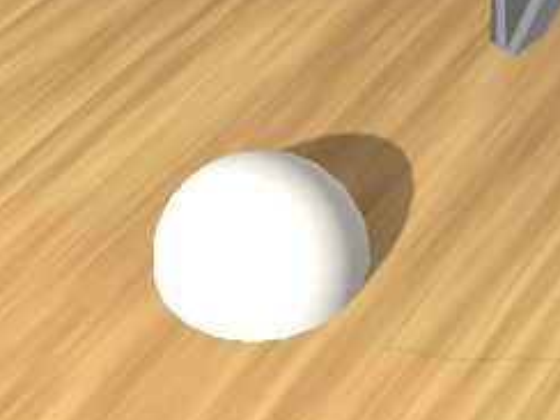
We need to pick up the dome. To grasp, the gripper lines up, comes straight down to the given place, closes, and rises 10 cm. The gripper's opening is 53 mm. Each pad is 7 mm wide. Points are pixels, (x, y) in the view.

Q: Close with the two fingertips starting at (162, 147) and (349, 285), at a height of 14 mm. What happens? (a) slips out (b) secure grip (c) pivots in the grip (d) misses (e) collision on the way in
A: a
